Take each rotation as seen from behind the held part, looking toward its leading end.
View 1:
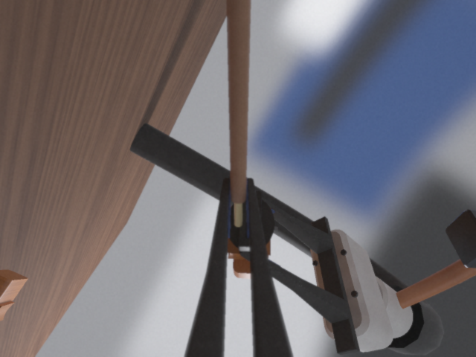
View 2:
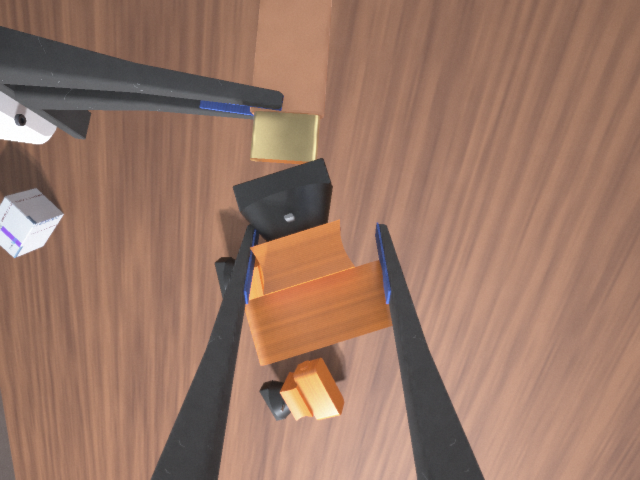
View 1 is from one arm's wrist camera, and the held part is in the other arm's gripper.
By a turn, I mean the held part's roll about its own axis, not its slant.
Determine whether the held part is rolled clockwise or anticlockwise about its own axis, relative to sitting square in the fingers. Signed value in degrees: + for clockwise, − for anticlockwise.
-4
